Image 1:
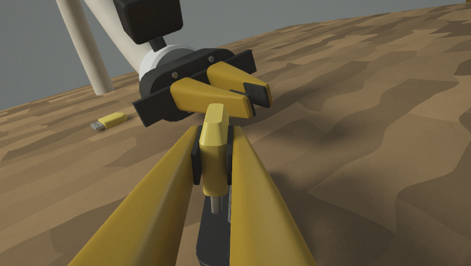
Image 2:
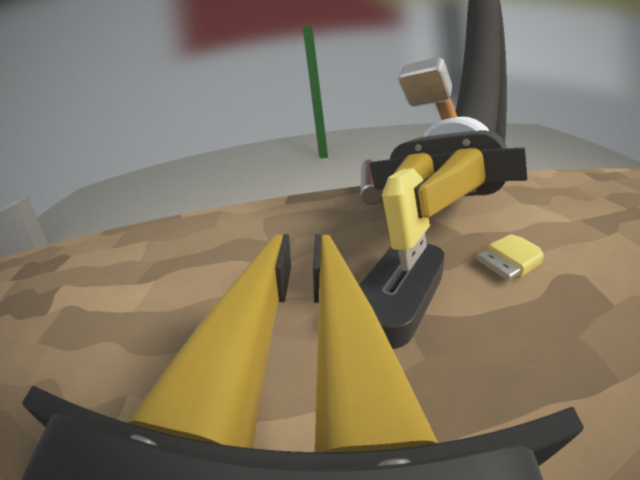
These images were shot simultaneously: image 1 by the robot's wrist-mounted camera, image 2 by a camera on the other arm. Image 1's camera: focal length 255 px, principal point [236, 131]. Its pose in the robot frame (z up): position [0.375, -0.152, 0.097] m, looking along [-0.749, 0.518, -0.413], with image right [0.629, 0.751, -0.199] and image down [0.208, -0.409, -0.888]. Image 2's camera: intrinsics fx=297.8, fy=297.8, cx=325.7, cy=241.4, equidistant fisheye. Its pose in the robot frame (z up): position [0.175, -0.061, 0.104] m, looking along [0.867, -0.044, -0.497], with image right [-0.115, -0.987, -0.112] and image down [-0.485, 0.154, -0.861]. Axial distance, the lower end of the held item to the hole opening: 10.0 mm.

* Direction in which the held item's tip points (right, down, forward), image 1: [0.00, 0.88, 0.48]
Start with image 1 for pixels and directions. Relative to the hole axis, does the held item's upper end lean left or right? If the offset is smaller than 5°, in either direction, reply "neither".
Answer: Right
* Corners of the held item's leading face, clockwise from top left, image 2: [419, 245], [427, 245], [409, 271], [400, 270]
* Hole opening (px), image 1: [235, 200]
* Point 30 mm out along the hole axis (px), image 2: [400, 221]
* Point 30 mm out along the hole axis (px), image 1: [222, 148]
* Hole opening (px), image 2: [399, 276]
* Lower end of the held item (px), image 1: [218, 192]
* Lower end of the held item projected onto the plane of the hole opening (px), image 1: [223, 208]
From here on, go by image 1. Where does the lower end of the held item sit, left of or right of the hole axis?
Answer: Left
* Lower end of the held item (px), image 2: [414, 257]
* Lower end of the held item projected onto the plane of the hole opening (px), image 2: [413, 274]
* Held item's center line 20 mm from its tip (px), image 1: [216, 156]
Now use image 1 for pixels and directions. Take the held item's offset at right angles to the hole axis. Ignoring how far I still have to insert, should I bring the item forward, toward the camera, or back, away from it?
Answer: I should bring it back.
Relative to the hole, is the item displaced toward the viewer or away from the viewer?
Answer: Toward the viewer
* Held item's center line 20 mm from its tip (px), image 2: [409, 218]
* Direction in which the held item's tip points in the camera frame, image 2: [0.24, 0.91, 0.33]
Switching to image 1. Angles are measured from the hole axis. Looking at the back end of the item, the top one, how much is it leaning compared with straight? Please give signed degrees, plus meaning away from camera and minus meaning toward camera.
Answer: -6°
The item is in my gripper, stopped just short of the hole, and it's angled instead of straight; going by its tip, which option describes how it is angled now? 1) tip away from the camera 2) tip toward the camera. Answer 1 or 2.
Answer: 1
